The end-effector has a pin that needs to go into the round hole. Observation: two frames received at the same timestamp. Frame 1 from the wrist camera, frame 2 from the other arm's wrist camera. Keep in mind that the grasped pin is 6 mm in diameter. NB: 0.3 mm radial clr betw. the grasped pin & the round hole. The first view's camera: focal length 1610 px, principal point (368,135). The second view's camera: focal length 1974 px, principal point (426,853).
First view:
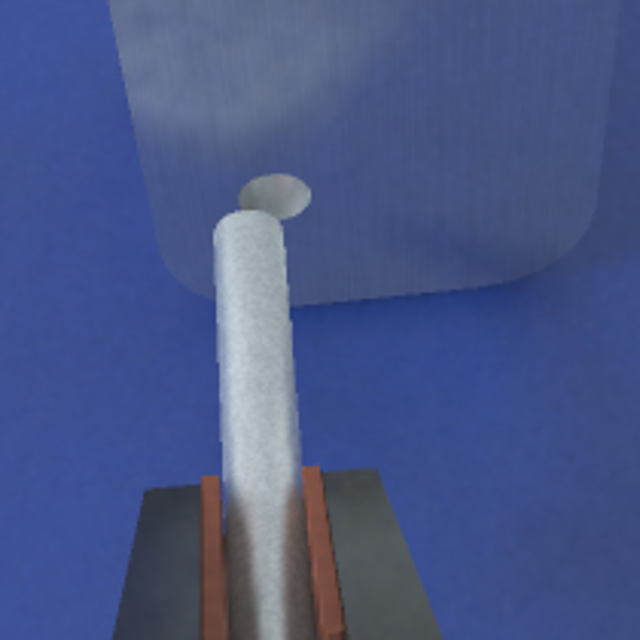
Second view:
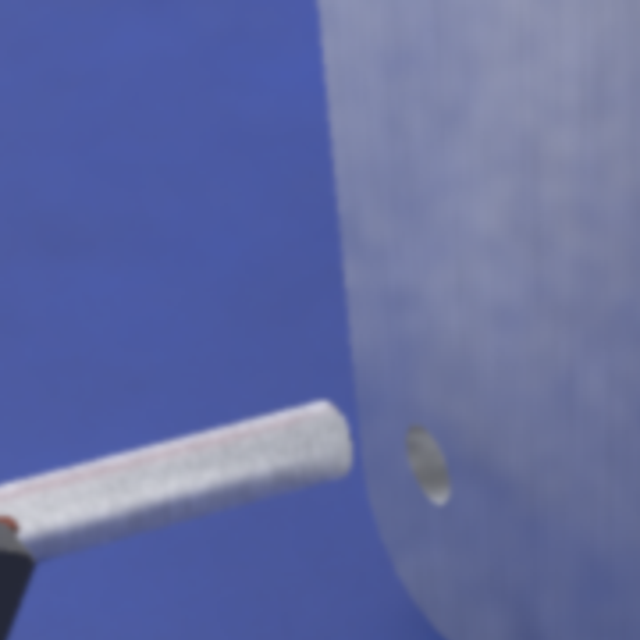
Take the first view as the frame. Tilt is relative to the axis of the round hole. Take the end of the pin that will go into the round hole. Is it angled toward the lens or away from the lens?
Away from the lens
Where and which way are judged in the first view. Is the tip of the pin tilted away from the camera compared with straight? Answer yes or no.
yes
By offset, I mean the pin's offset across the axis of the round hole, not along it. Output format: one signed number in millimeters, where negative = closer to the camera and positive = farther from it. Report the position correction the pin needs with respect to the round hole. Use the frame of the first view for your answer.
3.6
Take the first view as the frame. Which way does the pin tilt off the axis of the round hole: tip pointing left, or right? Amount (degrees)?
0°
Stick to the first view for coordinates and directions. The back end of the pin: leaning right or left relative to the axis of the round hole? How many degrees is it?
0°
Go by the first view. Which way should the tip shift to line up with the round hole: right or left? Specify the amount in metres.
right, 0.0026 m
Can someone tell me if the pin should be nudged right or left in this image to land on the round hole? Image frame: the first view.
It should be nudged right.
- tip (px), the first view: (248,232)
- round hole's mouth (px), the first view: (274,197)
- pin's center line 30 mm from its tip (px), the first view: (265,521)
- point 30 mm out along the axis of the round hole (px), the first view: (300,487)
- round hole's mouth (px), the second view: (427,464)
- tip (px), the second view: (335,439)
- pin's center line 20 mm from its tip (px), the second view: (98,503)
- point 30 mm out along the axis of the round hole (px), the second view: (84,602)
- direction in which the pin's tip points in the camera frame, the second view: [0.85, -0.32, 0.41]
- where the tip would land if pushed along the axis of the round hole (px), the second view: (408,410)
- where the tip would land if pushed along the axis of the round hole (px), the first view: (243,174)
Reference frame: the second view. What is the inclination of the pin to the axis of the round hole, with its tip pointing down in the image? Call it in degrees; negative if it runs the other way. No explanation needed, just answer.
5
